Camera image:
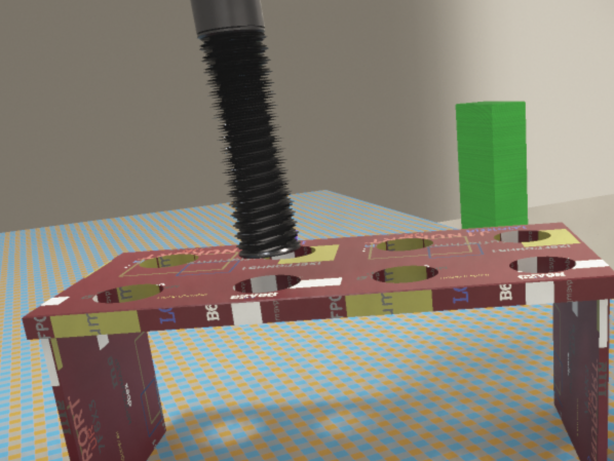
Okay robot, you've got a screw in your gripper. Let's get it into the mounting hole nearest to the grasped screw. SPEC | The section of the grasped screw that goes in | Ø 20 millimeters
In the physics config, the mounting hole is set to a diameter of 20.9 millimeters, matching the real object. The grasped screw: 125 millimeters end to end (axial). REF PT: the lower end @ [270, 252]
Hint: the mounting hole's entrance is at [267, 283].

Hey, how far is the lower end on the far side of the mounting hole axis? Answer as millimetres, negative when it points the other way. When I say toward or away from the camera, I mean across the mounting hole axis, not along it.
3.5
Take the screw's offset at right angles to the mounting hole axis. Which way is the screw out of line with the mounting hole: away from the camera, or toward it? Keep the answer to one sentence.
It is out of line away from the camera.
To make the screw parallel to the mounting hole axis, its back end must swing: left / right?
Right
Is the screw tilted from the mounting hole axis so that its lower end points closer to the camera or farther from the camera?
Closer
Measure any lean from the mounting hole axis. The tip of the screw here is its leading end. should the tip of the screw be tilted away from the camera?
yes
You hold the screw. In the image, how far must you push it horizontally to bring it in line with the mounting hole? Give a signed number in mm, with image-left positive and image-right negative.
+2.2 mm
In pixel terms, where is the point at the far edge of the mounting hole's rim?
[266, 275]
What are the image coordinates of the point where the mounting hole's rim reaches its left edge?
[232, 287]
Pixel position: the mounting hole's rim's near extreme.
[268, 292]
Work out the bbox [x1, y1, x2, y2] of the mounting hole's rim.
[233, 274, 300, 293]
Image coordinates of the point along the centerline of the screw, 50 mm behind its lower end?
[240, 84]
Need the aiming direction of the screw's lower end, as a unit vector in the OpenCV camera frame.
[0.12, 0.95, 0.28]
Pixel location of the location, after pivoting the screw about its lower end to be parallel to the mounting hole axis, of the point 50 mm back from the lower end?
[247, 84]
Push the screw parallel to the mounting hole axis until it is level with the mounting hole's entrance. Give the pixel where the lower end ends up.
[274, 280]
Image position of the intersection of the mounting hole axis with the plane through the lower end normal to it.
[263, 255]
